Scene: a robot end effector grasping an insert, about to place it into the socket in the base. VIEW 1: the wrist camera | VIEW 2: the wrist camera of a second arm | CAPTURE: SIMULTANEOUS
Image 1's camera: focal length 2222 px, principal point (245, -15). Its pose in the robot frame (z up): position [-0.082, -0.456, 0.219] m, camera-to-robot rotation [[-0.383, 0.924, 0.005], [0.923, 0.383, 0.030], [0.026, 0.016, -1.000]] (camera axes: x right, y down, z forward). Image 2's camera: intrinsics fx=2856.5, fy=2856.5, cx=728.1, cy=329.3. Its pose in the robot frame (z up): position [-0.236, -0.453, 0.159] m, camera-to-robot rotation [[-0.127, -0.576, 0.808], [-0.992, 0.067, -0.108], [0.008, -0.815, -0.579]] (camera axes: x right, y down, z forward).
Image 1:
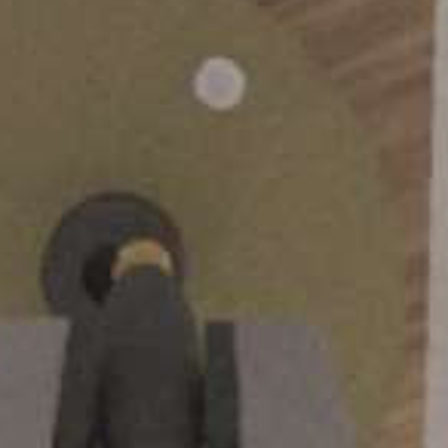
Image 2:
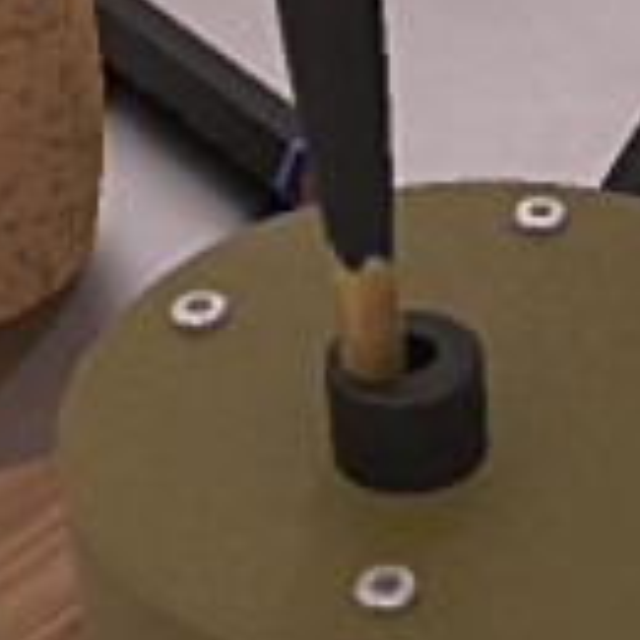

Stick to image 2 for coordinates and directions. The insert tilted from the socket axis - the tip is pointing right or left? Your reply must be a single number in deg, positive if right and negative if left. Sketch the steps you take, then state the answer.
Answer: Tip at (376, 365)
30 mm back along its center line: (331, 22)
If it were straight, that would be at (349, 26)
The difference has a component of 17.8 px left
At about 14.1 px/mm, that's 17.8 / 14.1 = 1.3 mm
Its back end leans asin(1.3 / 30) = 2° that way, so its tip points right
Final answer: +2
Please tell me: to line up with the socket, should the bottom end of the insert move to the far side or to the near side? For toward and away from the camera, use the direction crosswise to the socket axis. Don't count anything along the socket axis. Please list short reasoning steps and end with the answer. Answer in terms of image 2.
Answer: Tip at (376, 365), socket at (404, 353)
Gap along the axis ≈ 0.3 mm
Pushed straight in, it lands at (376, 368)
Its miss has a component of 12.9 px to the near side
Scale that way ≈ 7.52 px/mm
Offset = 12.9 / 7.52 = 1.7 mm
Final answer: far side
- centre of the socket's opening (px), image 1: (112, 275)
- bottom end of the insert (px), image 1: (143, 267)
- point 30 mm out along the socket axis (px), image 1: (98, 336)
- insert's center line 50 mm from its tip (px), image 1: (151, 410)
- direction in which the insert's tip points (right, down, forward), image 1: [-0.06, -0.06, 1.00]
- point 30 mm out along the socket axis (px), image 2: (380, 15)
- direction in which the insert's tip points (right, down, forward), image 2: [0.04, 0.83, 0.56]
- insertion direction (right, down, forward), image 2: [-0.01, 0.82, 0.58]
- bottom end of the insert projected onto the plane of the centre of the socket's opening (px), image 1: (143, 266)
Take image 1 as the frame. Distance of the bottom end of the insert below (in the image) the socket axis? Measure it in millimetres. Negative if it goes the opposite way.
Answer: -0.8
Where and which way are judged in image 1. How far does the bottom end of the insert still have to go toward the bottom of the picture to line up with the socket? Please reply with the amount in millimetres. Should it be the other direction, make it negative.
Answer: +0.8
